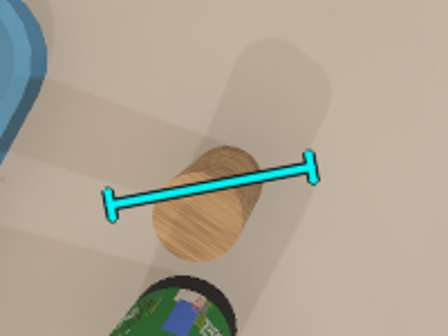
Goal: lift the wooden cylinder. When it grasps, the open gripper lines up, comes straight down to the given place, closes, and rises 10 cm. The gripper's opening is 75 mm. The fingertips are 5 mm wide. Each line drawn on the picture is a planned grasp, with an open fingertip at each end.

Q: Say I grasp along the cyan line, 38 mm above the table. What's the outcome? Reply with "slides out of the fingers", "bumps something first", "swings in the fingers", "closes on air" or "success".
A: success
